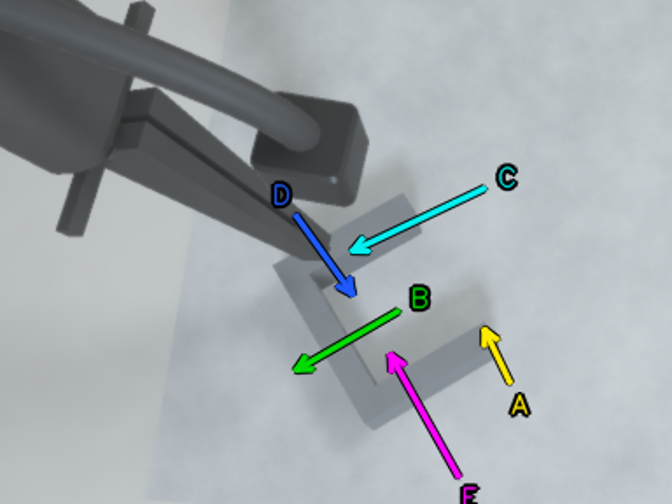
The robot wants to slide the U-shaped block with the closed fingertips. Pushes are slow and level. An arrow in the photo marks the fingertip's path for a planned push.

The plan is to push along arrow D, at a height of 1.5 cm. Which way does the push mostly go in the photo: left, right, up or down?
down

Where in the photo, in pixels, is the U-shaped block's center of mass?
(372, 321)

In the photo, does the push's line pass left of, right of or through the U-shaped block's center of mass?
Through it

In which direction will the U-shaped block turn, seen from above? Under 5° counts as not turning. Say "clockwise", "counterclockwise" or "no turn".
no turn
